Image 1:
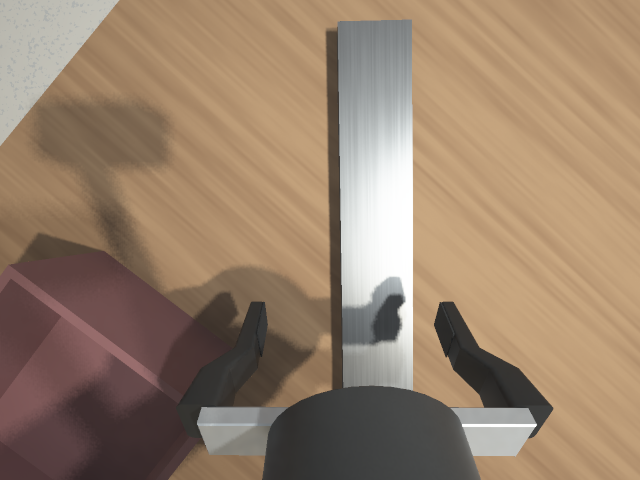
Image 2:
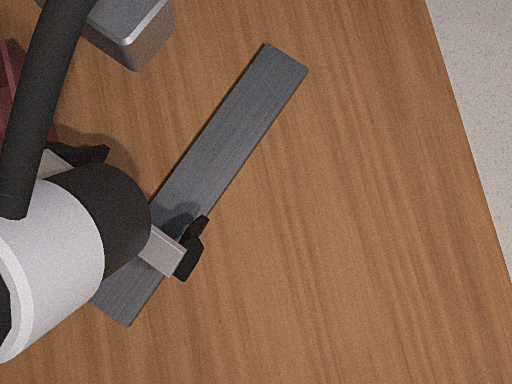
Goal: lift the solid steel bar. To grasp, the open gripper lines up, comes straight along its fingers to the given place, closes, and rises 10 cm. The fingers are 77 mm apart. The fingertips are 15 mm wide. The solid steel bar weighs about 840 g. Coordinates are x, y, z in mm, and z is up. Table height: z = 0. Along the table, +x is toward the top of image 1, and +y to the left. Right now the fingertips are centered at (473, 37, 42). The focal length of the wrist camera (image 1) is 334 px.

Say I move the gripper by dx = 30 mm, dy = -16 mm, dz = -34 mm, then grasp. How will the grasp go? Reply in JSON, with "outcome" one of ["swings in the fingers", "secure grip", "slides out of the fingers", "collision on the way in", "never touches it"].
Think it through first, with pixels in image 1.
Open fingertips: (304, 243) and (445, 243)
Their height above the table: 8 mm
Way in: clear.
The fingers overlap it by 9 mm from their tips.
Width at the pads: 38 mm
Once gripped, the pads press on it head-on.
Weight: about 840 g
Center of mass: (375, 245)
The pads can hold that.
Answer: {"outcome": "secure grip"}

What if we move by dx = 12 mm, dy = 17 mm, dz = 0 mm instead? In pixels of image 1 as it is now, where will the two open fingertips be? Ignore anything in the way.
(228, 286) and (399, 286)

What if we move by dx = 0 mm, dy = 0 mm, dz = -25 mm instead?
(274, 300) and (420, 300)
